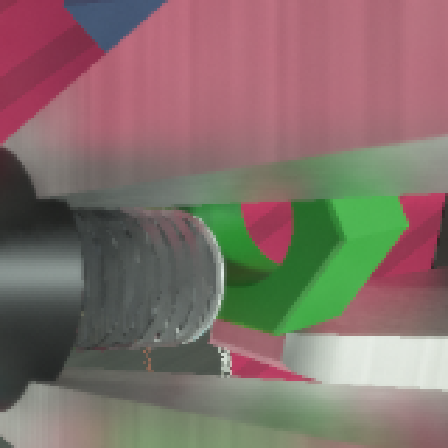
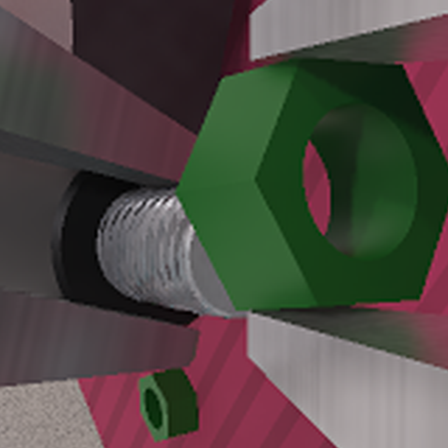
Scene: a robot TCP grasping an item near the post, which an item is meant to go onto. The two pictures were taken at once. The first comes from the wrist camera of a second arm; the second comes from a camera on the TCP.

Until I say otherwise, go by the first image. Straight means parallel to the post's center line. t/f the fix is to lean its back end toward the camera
true

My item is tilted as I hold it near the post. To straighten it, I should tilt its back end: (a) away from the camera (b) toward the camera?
b

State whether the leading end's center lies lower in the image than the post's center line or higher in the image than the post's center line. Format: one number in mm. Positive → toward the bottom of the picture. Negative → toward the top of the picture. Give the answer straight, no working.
-4

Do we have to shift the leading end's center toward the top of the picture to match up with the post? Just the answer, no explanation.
no

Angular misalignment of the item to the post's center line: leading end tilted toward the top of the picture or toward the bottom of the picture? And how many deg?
8° down

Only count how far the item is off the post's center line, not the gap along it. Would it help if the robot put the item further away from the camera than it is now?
Yes
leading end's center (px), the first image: (230, 217)
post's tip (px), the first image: (176, 277)
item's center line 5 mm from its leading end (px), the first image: (270, 208)
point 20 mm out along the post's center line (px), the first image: (356, 275)
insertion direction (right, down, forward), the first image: [-0.84, 0.01, -0.55]
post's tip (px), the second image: (242, 254)
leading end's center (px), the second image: (277, 194)
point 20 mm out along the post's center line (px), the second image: (416, 273)
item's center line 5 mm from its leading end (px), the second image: (325, 186)
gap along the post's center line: 5 mm
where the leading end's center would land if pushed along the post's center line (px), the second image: (243, 193)
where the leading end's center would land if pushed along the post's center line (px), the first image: (186, 215)
